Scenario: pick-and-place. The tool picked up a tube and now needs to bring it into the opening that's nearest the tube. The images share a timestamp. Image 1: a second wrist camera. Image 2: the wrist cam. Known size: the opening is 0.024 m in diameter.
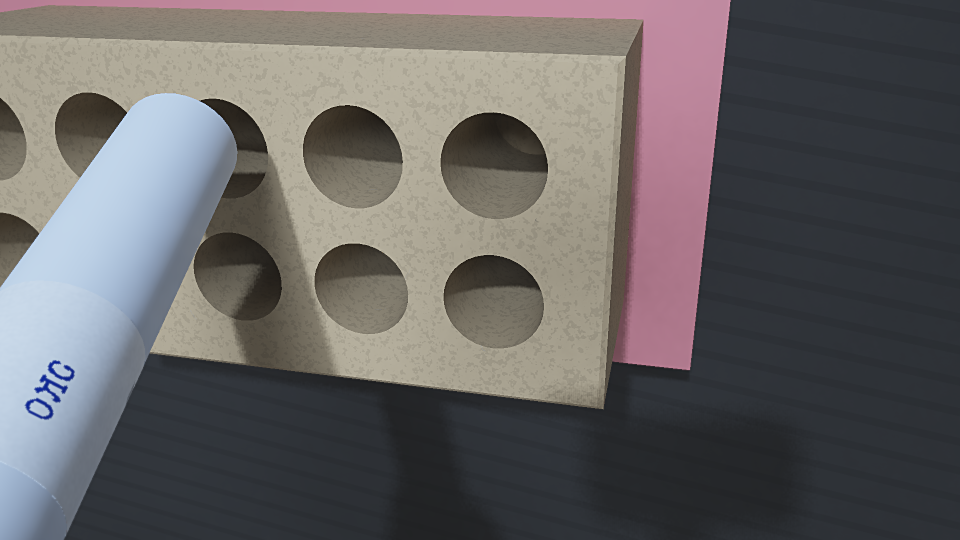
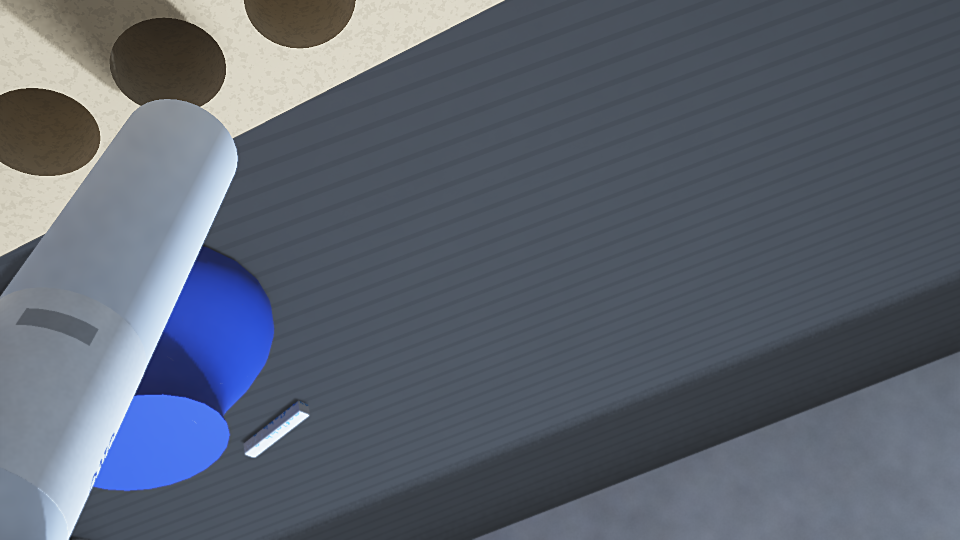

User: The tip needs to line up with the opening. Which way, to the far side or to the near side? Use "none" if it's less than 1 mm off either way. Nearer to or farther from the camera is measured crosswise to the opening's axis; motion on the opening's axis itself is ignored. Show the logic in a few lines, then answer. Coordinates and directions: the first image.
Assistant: The first image: tip at x=181, y=142, opening at x=220, y=149
The second image: tip at x=182, y=147, opening at x=169, y=67
Let g be the gap along the axis, d the offset away from the first image's camera, and s the offset downward in the first image
s ≈ -5.0 mm
In the first image it looks 6.3 mm out along the axis: 0.56 g + 0.83 d + 0.02 s = 6.3
In the second image it looks 16.4 mm out along the axis: 0.53 g - 0.71 d - 0.47 s = 16.4
Solving: g = 19.3 mm, d = -5.3 mm
Answer: Far side
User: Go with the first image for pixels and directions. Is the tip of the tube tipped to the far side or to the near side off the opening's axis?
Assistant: Far side
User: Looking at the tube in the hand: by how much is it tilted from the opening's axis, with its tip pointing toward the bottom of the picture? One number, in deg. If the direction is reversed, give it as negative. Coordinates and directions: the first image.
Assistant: -19
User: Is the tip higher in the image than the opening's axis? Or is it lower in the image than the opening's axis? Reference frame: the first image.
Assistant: Higher
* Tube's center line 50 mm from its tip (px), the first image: x=92, y=294
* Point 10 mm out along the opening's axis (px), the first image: x=198, y=161
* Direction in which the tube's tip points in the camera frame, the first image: [0.01, -0.62, 0.79]
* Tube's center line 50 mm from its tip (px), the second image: x=93, y=300
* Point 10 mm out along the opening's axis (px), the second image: x=171, y=93
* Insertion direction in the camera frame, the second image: [-0.29, -0.70, 0.65]
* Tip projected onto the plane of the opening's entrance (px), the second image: x=177, y=95
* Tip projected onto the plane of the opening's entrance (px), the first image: x=227, y=121
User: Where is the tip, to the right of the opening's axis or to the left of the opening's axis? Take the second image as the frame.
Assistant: Right
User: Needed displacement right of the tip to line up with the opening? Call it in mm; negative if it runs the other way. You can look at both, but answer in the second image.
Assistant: -1.2
